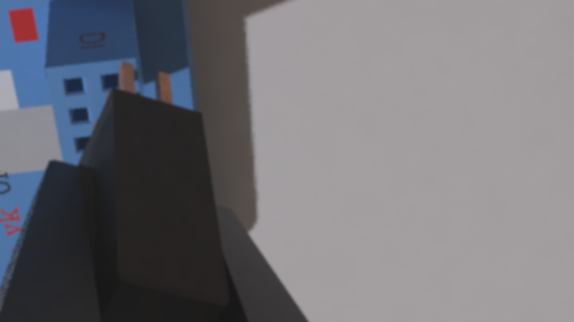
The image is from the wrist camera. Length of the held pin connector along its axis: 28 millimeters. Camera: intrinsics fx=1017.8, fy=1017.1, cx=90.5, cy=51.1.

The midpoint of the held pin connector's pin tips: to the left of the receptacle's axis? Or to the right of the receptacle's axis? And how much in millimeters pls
3 mm right
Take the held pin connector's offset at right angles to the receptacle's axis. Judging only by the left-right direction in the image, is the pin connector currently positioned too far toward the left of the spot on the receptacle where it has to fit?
No
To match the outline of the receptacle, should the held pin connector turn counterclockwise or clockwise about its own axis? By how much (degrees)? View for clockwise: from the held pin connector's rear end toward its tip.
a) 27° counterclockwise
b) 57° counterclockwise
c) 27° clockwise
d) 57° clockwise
a
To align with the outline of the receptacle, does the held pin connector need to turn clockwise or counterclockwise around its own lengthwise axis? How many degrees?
27° counterclockwise
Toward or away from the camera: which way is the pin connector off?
Toward the camera
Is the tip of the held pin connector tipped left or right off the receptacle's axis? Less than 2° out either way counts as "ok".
ok
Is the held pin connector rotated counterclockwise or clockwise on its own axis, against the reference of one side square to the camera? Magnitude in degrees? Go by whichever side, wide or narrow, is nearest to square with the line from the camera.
23° clockwise
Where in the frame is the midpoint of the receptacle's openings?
(98, 114)
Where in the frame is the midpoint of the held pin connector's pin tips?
(130, 101)
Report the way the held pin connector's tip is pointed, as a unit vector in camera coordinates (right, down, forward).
[0.00, -0.55, 0.83]
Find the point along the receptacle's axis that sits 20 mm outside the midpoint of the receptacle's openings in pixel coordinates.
(100, 267)
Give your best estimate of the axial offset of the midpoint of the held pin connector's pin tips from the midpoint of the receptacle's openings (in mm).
2
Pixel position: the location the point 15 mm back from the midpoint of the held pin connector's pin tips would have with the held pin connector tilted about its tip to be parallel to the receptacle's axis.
(136, 213)
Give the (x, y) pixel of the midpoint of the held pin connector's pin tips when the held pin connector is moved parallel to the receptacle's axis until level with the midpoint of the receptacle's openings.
(129, 90)
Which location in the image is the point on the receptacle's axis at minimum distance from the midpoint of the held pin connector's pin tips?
(98, 125)
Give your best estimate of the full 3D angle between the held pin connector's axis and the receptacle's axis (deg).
0
